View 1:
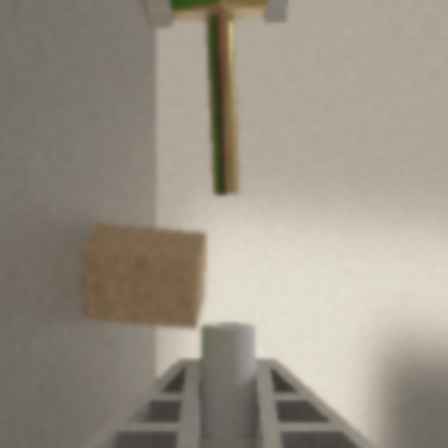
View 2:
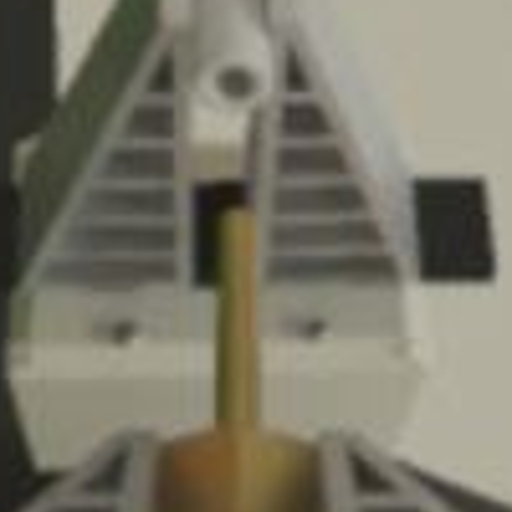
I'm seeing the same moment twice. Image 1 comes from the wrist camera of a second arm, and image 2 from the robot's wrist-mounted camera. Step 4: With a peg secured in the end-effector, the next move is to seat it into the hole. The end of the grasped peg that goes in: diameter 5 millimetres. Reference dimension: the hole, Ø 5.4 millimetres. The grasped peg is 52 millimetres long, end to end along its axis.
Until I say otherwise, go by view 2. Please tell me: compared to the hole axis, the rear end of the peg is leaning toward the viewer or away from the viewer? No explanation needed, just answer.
Away
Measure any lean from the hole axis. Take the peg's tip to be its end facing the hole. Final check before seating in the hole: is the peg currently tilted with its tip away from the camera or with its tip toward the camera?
It is tilted with its tip 9° toward the camera.
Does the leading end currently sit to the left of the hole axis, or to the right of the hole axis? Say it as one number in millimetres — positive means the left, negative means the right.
0.4
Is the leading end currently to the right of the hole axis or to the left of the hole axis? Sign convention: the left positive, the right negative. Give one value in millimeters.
0.4
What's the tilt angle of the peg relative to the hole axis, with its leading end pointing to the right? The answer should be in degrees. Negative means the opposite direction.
3
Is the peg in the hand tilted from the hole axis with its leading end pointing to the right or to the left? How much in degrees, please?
Right, 3 degrees
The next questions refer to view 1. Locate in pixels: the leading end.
(226, 194)
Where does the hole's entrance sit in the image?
(228, 324)
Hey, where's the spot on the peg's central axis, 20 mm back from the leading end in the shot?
(221, 82)
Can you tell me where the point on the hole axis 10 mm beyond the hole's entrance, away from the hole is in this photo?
(228, 270)
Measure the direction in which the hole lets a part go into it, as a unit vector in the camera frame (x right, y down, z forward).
[0.00, 1.00, 0.00]
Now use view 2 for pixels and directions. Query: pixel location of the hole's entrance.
(232, 86)
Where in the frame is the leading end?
(238, 222)
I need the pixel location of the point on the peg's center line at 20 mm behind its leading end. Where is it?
(237, 367)
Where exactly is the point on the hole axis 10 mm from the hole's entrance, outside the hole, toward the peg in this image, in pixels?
(235, 137)
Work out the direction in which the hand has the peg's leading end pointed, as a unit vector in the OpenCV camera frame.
[-0.01, -0.82, 0.57]
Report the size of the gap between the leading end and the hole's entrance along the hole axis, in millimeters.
23.9 mm
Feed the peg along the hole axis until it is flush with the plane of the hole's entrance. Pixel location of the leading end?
(230, 92)
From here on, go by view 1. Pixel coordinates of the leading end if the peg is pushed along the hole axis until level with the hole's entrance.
(226, 325)
